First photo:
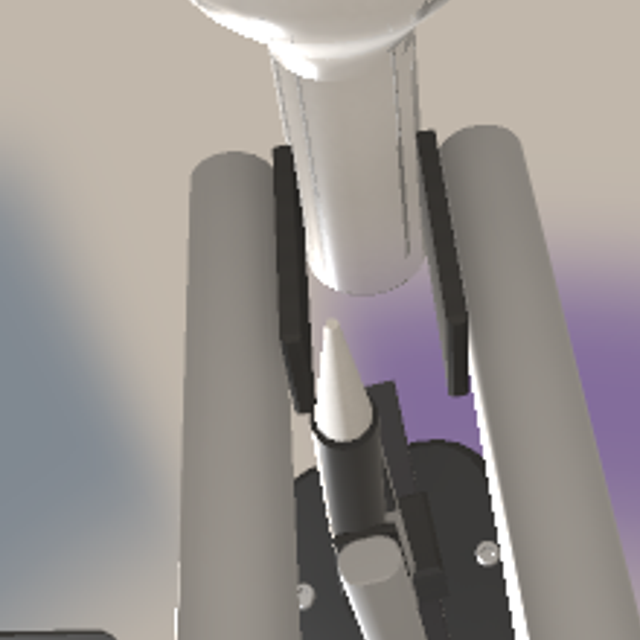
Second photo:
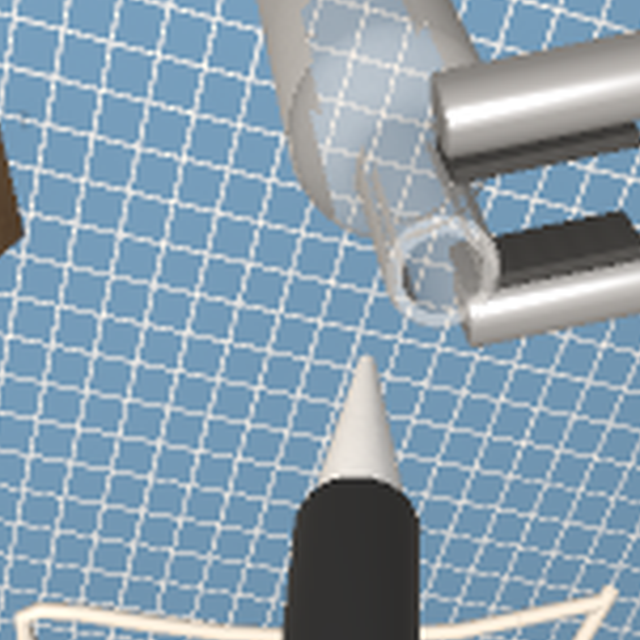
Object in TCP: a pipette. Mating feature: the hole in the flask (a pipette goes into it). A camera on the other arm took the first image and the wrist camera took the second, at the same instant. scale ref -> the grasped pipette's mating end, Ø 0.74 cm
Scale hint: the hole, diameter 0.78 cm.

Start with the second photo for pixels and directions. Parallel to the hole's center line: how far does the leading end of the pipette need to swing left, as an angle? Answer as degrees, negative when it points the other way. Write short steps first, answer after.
Leading end at (366, 363)
30 mm back along its center line: (355, 560)
If it were straight, that would be at (414, 561)
The difference has a component of 56.3 px left
At about 14.53 px/mm, that's 56.3 / 14.53 = 3.9 mm
Its back end leans asin(3.9 / 30) = 7° that way, so its leading end points right
Answer: 7

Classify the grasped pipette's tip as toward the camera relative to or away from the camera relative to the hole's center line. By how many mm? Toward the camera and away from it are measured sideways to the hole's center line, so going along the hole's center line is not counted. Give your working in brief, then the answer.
The second photo: leading end at (366, 363), hole at (442, 274)
The first photo: leading end at (332, 323), hole at (367, 248)
Let g be the gap along the axis, d the offset away from the second photo's camera, and s the offset to the right in the second photo
s ≈ -8.6 mm
In the second photo it looks 4.3 mm out along the axis: 0.42 g + 0.9 d + 0.05 s = 4.3
In the first photo it looks 7.8 mm out along the axis: 0.62 g + 0.11 d + 0.78 s = 7.8
Solving: g = 24.5 mm, d = -6.2 mm
Answer: 6.2 mm toward

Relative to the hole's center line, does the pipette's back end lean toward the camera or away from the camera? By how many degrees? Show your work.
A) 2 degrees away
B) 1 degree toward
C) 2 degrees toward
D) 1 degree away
Leading end at (366, 363)
30 mm back along its center line: (355, 560)
If it were straight, that would be at (414, 561)
The difference has a component of 16.3 px toward the camera
At about 12.29 px/mm, that's 16.3 / 12.29 = 1.3 mm
Its back end leans asin(1.3 / 30) = 2° that way, so its leading end points away from the camera
Answer: C
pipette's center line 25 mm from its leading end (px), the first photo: (343, 413)
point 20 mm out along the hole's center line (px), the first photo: (381, 368)
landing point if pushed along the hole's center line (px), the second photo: (337, 243)
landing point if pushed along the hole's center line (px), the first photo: (307, 178)

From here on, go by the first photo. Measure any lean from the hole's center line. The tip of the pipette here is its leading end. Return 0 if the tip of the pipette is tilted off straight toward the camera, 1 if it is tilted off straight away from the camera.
0

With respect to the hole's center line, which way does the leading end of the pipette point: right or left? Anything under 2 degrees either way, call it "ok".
ok
